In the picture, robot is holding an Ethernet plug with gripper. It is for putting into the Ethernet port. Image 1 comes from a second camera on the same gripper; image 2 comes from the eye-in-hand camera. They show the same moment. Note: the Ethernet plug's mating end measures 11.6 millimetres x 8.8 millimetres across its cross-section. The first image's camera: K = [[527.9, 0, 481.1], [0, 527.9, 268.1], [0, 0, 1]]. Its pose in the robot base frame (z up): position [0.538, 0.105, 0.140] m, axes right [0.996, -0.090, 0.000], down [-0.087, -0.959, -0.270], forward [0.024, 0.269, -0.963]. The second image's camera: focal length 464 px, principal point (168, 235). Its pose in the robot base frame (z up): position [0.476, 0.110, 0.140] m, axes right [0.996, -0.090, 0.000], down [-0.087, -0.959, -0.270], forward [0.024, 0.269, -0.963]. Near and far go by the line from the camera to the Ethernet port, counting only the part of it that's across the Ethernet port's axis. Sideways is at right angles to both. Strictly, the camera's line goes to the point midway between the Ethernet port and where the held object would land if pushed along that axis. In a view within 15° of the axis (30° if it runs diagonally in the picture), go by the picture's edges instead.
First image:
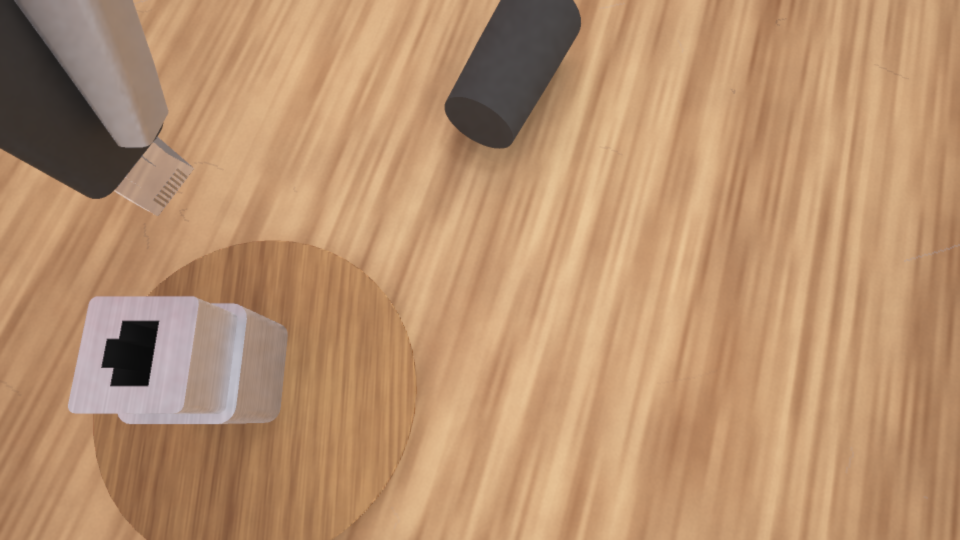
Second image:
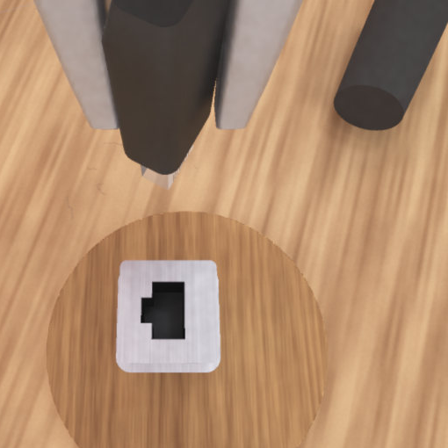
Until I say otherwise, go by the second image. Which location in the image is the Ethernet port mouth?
(168, 310)
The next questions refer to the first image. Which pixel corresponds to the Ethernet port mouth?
(135, 353)
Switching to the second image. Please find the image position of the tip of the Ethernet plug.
(167, 162)
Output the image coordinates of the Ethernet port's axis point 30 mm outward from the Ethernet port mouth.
(168, 285)
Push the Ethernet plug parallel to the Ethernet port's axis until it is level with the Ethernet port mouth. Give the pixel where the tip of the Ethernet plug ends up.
(167, 163)
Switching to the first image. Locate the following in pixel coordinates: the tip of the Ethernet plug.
(163, 185)
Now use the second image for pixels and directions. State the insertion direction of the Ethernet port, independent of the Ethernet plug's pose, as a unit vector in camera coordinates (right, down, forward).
[0.00, 0.27, 0.96]
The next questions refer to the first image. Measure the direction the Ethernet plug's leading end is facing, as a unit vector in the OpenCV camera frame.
[0.00, 0.27, 0.96]
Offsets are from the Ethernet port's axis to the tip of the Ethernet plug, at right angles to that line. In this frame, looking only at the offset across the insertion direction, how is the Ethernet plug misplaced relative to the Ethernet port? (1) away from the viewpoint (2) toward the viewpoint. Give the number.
1
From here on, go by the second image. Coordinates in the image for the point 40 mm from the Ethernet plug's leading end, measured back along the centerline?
(167, 42)
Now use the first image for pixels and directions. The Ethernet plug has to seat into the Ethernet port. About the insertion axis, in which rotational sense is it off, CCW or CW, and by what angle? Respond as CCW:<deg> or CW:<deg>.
CW:28
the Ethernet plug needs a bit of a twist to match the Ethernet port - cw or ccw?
ccw
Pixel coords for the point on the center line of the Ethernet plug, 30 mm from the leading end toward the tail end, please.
(40, 95)
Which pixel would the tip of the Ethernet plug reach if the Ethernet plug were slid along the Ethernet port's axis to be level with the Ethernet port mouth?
(164, 185)
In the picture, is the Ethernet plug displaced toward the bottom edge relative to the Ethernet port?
No
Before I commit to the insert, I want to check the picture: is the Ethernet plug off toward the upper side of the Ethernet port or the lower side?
It's off toward the upper side in the picture.
